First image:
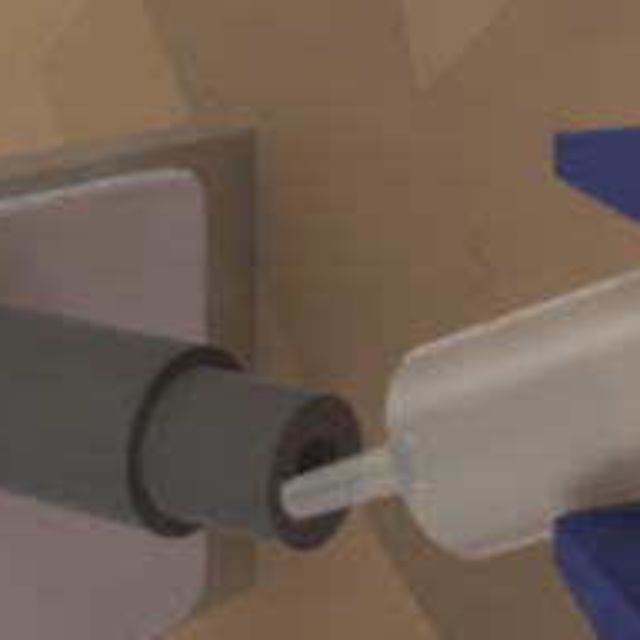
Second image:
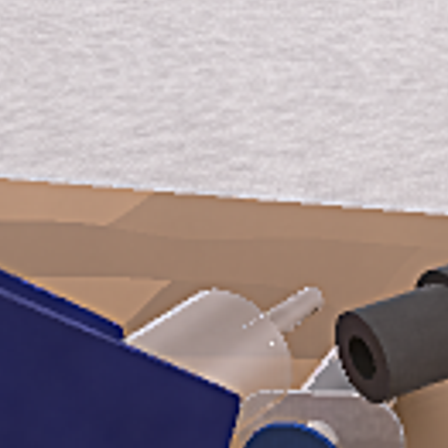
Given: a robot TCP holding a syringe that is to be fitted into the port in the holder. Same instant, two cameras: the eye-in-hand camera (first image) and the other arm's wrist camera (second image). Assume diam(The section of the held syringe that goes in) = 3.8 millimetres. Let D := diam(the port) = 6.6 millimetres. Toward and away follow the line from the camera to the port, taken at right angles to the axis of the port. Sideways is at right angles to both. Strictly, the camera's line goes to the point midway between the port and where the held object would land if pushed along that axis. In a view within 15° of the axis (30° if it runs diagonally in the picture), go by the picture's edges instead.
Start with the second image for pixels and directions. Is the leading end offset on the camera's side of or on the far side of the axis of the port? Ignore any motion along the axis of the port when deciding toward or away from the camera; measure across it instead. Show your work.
The second image: leading end at (314, 297), port at (362, 358)
The first image: leading end at (293, 499), port at (317, 472)
Let g be the gap along the axis, d the offset away from the second image's camera, and s the offset downward in the second image
s ≈ -9.8 mm
In the second image it looks 2.9 mm out along the axis: 0.89 g + 0.45 d + 0.01 s = 2.9
In the first image it looks 2.5 mm across the axis (down is positive): 0.67 d - 0.75 s = 2.5
Solving: g = 7.0 mm, d = -7.2 mm
Answer: Camera's side
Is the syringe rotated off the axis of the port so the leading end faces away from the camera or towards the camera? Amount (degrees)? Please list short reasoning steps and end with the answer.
If it were straight, the syringe would be seen about 64° from end-on
It's seen about 44° from end-on
Its back end leans 64 - 44 = 20° towards the camera, so its leading end points away from the camera
Answer: Away, 20°
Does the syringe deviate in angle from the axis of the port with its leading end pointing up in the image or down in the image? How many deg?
Up, 12°
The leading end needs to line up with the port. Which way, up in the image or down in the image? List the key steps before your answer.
Leading end at (314, 297), port at (362, 358)
Gap along the axis ≈ 7.1 mm
Pushed straight in, it lands at (358, 283)
Its miss has a component of 72.1 px up in the image
Scale that way ≈ 7.33 px/mm
Offset = 72.1 / 7.33 = 9.8 mm
Answer: Down
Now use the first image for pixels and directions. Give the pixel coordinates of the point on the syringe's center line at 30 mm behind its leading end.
(586, 407)
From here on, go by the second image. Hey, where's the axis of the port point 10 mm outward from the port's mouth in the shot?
(300, 379)
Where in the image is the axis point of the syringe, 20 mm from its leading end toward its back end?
(223, 359)
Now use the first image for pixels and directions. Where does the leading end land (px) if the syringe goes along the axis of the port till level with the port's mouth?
(229, 483)
